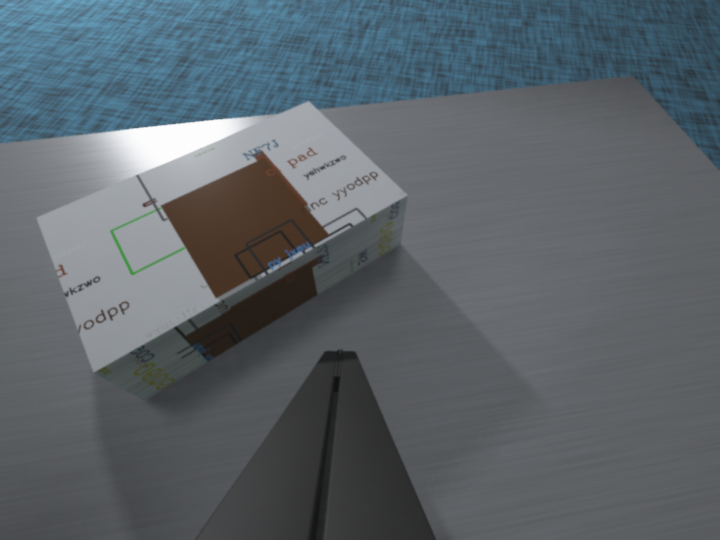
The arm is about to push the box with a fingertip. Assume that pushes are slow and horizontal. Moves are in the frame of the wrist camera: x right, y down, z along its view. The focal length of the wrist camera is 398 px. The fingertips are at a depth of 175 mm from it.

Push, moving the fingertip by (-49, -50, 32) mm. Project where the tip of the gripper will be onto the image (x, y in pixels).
(249, 246)

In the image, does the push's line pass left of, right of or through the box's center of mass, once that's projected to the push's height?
Through it

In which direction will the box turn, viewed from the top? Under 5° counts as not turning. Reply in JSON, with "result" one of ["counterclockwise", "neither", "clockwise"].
{"result": "neither"}

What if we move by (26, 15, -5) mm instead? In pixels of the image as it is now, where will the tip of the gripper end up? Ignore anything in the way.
(400, 395)

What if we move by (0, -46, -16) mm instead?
(338, 250)

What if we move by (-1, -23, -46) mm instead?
(331, 318)

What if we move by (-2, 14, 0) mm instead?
(336, 387)
